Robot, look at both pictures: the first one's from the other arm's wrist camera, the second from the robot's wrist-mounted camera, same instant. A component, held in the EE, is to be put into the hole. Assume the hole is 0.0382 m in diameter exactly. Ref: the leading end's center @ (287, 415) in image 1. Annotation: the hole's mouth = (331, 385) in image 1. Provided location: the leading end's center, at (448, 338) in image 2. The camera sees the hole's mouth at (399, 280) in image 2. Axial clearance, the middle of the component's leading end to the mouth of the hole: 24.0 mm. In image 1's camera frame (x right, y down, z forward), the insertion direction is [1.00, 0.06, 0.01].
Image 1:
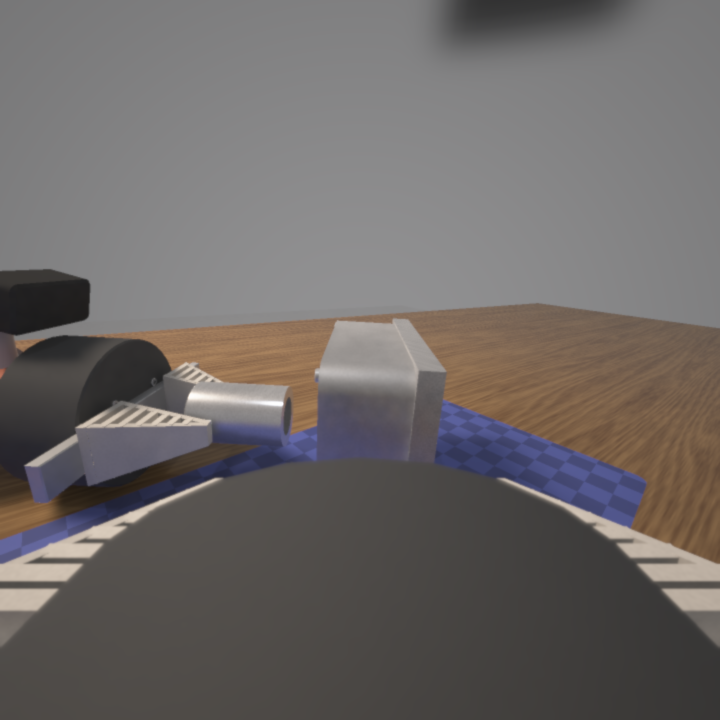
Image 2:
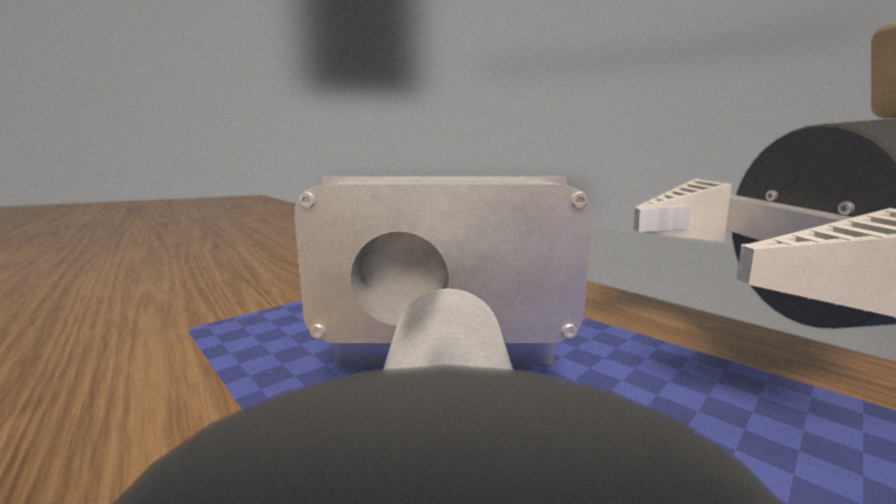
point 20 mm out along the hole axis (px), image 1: (300, 384)
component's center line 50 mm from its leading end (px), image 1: (202, 411)
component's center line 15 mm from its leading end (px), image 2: (448, 360)
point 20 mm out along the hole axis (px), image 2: (392, 297)
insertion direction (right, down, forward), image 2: [0.00, -0.22, 0.97]
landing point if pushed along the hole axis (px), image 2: (448, 311)
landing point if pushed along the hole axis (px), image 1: (328, 418)

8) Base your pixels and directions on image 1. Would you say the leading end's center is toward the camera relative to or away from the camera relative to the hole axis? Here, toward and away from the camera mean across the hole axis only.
toward

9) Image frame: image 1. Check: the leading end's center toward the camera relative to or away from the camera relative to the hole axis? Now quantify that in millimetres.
toward, 11.6 mm

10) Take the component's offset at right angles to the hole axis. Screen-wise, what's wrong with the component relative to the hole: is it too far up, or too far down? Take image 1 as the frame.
It's too far down on the screen.

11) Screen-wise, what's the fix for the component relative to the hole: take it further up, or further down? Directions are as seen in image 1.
Take it further up on the screen.
